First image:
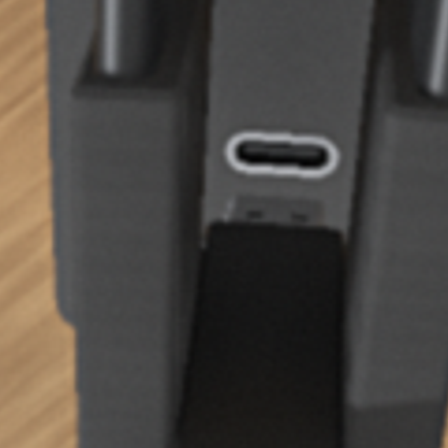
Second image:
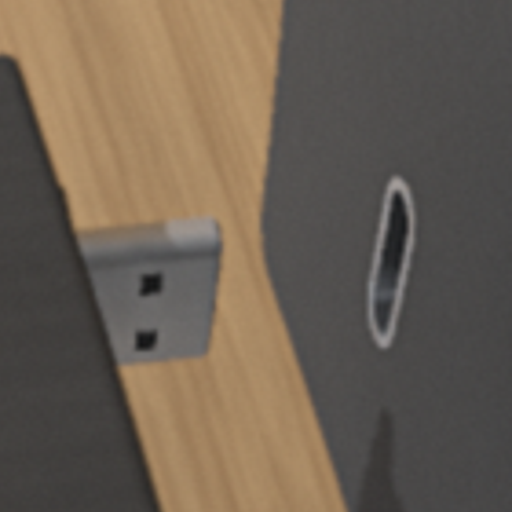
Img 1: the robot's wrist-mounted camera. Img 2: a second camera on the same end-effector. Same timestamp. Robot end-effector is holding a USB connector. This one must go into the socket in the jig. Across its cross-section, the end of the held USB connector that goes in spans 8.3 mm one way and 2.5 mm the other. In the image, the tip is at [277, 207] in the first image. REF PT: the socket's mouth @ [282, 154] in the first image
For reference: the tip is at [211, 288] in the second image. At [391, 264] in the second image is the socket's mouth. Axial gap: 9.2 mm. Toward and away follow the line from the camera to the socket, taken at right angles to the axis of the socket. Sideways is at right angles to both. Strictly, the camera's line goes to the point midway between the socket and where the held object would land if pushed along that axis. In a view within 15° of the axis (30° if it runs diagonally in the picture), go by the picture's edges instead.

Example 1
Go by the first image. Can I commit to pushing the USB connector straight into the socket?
Yes. It's lined up and straight, so slide it straight in.
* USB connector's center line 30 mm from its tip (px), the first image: [259, 436]
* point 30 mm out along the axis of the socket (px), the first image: [267, 356]
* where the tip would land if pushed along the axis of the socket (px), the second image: [391, 264]
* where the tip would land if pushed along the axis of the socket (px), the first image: [281, 154]
